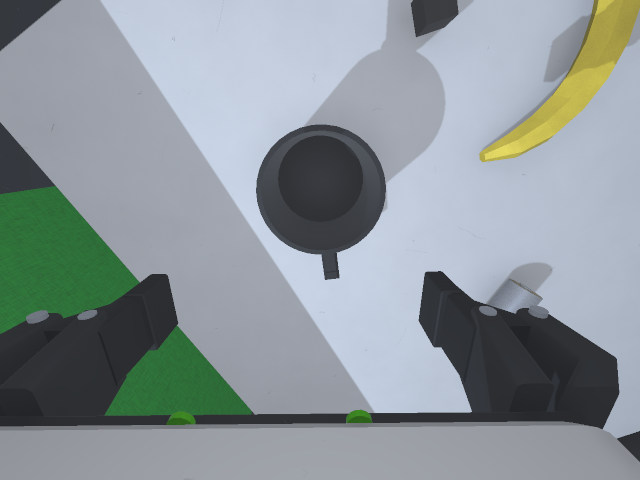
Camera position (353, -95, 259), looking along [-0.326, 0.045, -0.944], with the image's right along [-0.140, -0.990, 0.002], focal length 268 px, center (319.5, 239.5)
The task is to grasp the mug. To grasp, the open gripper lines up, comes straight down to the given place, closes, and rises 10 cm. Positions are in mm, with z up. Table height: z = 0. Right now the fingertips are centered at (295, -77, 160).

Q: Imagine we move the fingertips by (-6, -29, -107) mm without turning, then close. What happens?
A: A finger hits the mug on the way in.

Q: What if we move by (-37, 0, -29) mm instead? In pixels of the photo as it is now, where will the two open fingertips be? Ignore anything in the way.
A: (220, 328) and (404, 326)

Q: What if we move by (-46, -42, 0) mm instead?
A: (291, 372) and (513, 370)
